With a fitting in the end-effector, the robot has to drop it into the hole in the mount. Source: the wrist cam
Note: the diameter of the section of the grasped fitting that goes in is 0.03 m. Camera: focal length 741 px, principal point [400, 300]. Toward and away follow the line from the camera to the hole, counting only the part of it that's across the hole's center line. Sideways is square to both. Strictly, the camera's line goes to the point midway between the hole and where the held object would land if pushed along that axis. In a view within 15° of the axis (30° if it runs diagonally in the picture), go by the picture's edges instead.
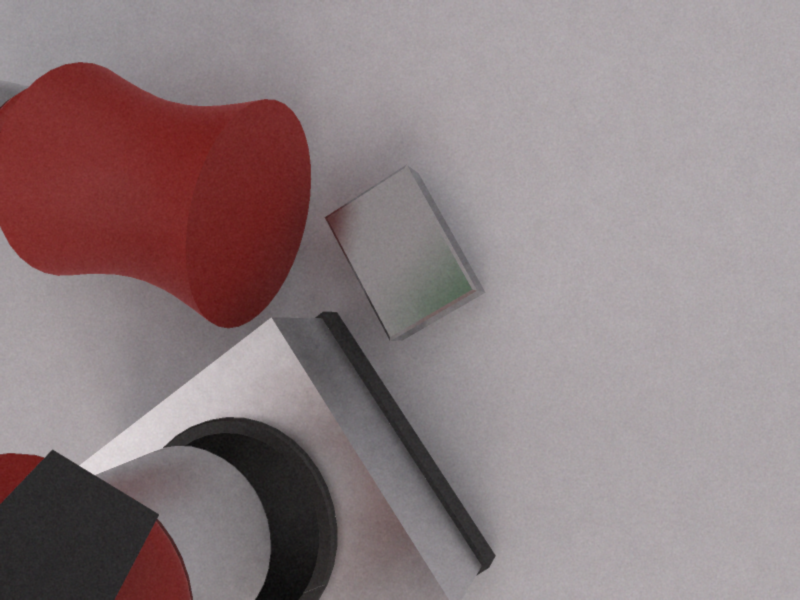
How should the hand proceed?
Tilt the fitting's rear end 3.9° toward the top of the picture and 2.9° nearer to the camera, pivoting on its tip. Move the fitting 2.3 mm toward the bottom of the picture. Then guide it straight in.
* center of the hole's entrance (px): [229, 530]
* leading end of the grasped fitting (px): [192, 533]
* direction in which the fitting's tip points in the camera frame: [0.30, -0.05, 0.95]
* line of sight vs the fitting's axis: 38.4°
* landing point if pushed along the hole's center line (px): [221, 519]
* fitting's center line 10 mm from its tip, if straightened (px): [156, 551]
